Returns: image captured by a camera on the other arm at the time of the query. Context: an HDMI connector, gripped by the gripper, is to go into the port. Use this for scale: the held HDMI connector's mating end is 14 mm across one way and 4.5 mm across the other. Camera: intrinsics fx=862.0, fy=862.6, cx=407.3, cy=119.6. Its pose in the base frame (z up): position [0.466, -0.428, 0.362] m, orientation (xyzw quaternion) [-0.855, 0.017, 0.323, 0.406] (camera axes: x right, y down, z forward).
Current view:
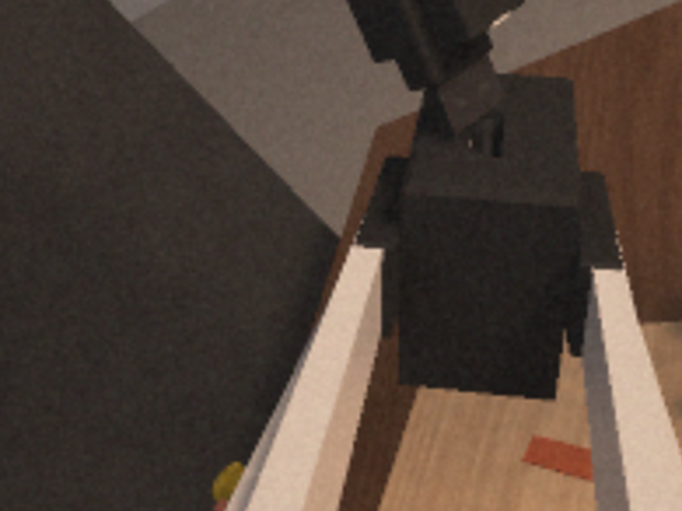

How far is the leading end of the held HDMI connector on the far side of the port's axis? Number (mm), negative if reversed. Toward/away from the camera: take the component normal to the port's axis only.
2
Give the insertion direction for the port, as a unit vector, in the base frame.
[-0.54, -0.22, -0.82]
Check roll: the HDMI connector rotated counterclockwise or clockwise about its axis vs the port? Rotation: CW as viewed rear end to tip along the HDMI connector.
clockwise
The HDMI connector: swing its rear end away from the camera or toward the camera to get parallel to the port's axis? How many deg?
12.2° toward
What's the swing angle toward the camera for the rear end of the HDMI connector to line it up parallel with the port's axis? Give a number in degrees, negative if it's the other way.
12.2
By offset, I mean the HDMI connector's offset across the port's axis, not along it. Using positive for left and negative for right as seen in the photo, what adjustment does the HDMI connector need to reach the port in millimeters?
-3 mm
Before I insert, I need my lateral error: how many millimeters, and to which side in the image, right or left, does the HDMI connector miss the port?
3 mm, left
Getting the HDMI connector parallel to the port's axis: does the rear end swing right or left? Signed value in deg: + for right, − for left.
24.9
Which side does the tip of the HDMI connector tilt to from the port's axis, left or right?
right
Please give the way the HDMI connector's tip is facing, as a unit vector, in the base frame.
[-0.09, -0.32, -0.94]
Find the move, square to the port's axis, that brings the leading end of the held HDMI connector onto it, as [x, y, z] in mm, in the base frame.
[2.6, -1.3, -1.4]
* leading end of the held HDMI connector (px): [472, 118]
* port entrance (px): [488, 132]
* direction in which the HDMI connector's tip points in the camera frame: [0.39, 0.89, 0.25]
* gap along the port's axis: 1 mm
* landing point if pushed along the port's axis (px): [472, 125]
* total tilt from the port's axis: 27.5°
